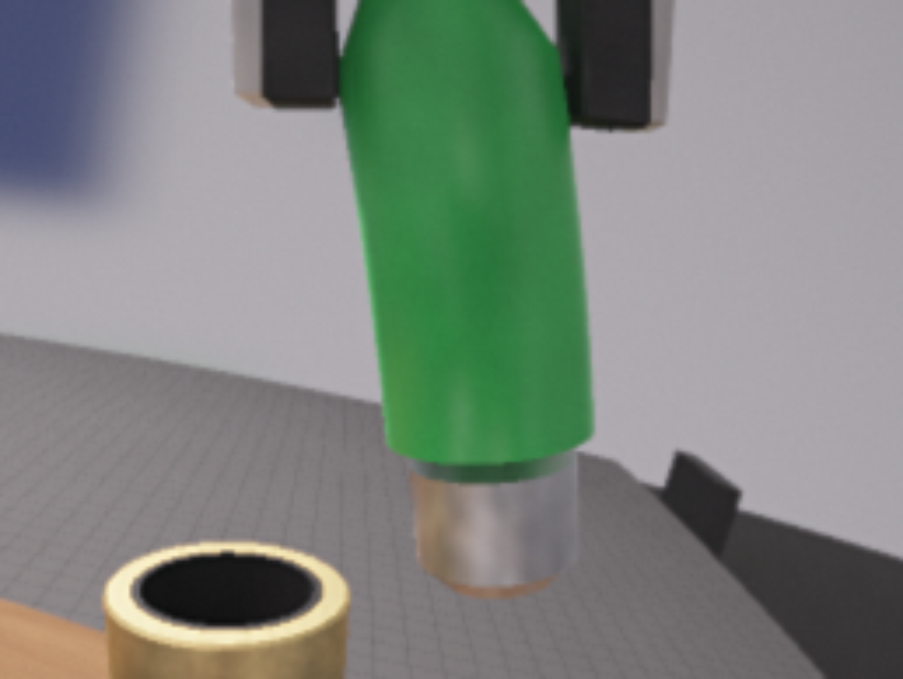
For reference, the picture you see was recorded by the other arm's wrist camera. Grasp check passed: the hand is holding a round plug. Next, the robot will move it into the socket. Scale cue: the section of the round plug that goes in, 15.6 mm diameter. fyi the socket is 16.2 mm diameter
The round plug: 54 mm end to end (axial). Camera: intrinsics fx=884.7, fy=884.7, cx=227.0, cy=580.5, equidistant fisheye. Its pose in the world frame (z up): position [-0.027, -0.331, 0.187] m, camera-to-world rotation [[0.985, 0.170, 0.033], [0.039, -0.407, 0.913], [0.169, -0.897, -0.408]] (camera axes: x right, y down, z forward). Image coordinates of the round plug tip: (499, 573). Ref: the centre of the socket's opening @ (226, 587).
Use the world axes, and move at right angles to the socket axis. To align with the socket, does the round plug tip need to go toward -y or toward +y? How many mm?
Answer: -y, 1.6 mm
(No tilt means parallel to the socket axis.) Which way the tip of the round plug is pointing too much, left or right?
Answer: It points too much to the right.
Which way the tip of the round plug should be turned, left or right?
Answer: It should be turned to the left.
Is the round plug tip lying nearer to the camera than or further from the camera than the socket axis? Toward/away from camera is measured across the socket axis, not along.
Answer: further
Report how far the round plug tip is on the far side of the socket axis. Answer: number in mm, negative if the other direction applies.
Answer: 5.0
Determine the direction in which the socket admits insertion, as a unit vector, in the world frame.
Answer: [0.17, 0.00, -0.98]
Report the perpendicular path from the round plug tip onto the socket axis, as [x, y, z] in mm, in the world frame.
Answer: [-25.6, -1.6, -4.5]
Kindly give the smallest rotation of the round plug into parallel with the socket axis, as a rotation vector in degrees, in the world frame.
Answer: [0, 9, 0]
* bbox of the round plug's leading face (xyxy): [443, 551, 554, 598]
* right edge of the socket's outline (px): (314, 593)
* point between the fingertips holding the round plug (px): (453, 112)
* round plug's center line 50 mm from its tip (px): (440, 28)
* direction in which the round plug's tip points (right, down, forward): [0.16, 0.91, 0.39]
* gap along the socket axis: 1.0 mm
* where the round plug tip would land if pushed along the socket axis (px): (498, 583)
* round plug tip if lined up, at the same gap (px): (226, 577)
